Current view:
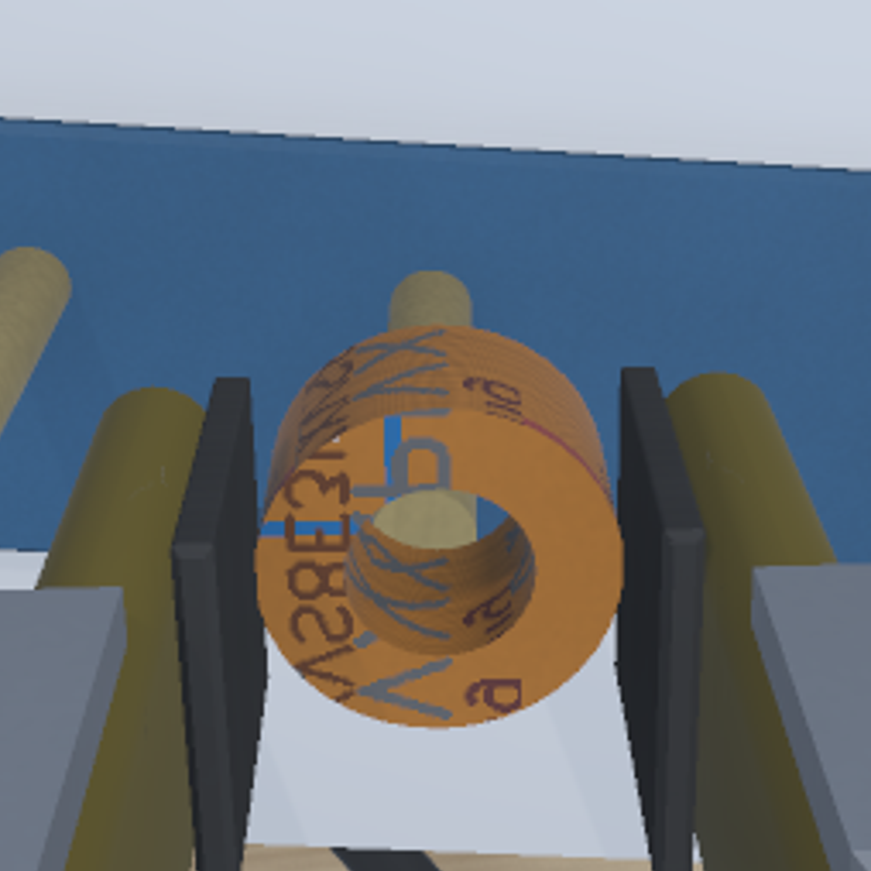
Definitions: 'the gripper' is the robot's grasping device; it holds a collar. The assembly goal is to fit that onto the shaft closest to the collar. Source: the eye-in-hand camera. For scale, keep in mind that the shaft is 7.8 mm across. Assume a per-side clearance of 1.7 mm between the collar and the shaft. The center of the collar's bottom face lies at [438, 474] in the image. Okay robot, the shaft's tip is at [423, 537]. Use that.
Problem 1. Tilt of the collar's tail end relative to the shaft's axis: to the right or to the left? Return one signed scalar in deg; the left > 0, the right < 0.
-1
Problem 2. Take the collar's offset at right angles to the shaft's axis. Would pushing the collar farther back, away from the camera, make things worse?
No
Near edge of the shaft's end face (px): [424, 491]
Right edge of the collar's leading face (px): [602, 475]
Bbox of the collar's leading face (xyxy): [272, 323, 601, 615]
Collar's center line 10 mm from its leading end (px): [439, 558]
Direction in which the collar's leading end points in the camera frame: [-0.04, -0.33, 0.94]
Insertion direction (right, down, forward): [-0.02, -0.36, 0.93]
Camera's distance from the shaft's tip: 12.5 cm
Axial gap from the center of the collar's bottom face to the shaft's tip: 10 mm
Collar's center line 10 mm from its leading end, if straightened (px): [436, 562]
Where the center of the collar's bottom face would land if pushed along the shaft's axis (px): [439, 396]
